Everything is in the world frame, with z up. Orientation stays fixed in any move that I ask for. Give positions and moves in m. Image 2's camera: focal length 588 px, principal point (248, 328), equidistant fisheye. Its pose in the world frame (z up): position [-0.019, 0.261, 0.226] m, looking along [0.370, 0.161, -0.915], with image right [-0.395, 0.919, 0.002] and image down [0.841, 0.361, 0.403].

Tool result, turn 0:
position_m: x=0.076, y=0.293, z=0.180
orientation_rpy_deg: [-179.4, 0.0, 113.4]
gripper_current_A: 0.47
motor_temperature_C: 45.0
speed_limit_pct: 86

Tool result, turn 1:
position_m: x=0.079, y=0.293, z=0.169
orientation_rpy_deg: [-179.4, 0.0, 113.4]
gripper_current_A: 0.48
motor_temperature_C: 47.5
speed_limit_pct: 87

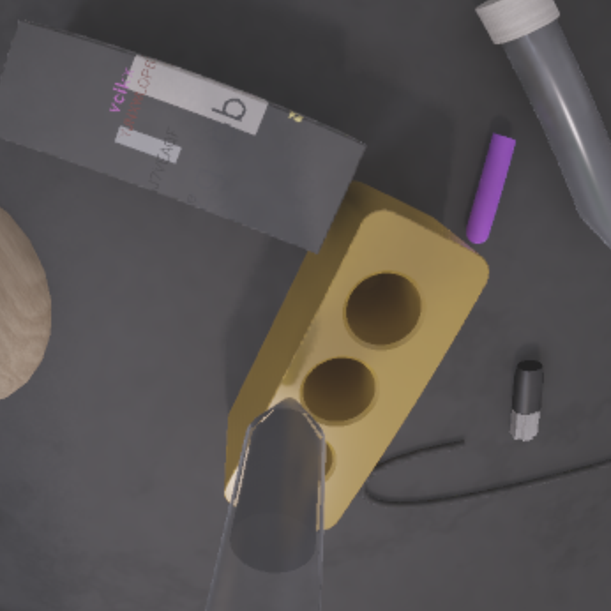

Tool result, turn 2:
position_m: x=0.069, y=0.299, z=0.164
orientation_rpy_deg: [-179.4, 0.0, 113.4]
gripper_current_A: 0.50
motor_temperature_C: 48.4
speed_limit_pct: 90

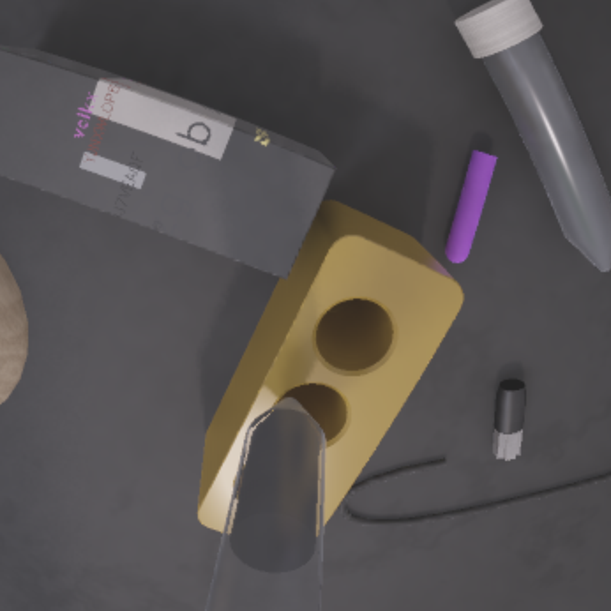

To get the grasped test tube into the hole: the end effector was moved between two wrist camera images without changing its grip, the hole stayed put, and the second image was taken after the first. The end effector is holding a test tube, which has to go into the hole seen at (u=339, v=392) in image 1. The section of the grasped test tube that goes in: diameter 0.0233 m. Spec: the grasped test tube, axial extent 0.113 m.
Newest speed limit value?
90%
